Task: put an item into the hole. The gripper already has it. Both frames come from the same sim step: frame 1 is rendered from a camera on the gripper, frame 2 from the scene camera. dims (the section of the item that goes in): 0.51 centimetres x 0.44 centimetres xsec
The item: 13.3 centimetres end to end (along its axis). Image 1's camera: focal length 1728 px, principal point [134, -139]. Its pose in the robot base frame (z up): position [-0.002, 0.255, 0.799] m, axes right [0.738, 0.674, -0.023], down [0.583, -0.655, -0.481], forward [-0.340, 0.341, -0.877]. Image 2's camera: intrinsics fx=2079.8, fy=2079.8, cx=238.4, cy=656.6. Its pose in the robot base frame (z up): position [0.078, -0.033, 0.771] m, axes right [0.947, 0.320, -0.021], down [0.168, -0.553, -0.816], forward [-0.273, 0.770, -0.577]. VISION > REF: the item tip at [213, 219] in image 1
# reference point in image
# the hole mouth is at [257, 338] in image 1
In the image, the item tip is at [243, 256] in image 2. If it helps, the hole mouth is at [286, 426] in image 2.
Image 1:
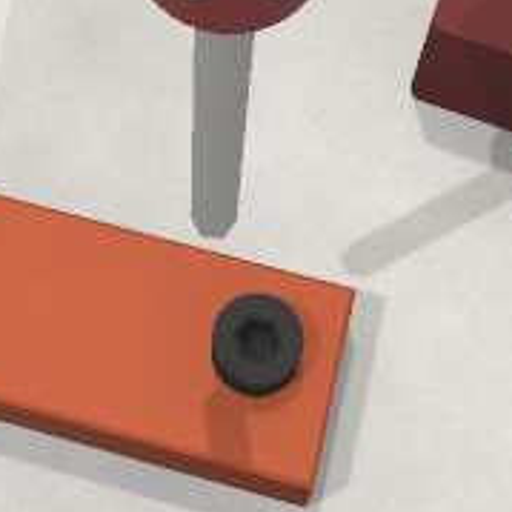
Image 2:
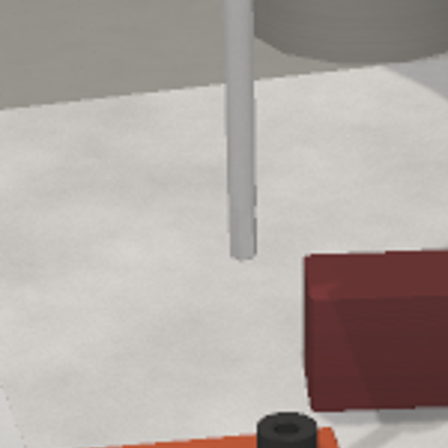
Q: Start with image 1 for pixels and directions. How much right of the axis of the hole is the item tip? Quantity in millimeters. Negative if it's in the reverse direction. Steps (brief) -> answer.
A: Leading end at [213, 219], hole at [257, 338]
Gap along the axis ≈ 34.4 mm
Pushed straight in, it lands at [209, 298]
Its miss has a component of 47.7 px left
Scale that way ≈ 7.79 px/mm
Offset = 47.7 / 7.79 = 6.1 mm
Final answer: -6.1
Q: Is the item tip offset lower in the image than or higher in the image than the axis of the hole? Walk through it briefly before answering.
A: Leading end at [213, 219], hole at [257, 338]
Gap along the axis ≈ 34.4 mm
Pushed straight in, it lands at [209, 298]
Its miss has a component of 39.8 px up in the image
Scale that way ≈ 7.82 px/mm
Offset = 39.8 / 7.82 = 5.1 mm
Final answer: higher
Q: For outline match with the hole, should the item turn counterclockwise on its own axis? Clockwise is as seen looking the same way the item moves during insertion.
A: no
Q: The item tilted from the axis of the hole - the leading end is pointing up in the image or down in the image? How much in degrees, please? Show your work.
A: Leading end at [213, 219]
50 mm back along its center line: [223, 45]
If it were straight, that would be at [223, 45]
The difference has a component of 0.0 px down in the image
At about 10.75 px/mm, that's 0.0 / 10.75 = 0.0 mm
Its back end leans asin(0.0 / 50) = 0° that way
Final answer: 0°
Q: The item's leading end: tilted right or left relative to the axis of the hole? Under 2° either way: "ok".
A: ok
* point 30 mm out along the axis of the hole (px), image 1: [268, 274]
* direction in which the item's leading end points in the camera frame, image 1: [0.02, 0.48, 0.88]
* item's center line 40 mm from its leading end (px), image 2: [238, 40]
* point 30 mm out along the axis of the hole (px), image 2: [285, 282]
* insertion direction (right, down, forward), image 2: [0.02, 0.82, 0.58]
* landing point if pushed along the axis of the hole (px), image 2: [246, 421]
